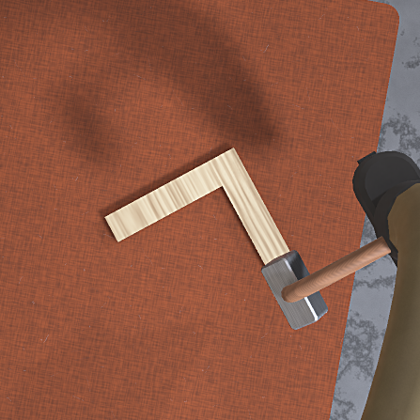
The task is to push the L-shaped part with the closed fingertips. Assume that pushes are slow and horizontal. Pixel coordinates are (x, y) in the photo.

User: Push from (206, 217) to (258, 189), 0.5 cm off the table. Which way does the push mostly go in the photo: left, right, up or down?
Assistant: right

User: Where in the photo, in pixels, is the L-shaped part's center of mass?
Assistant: (215, 211)

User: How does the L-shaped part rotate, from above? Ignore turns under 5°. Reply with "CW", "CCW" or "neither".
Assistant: neither
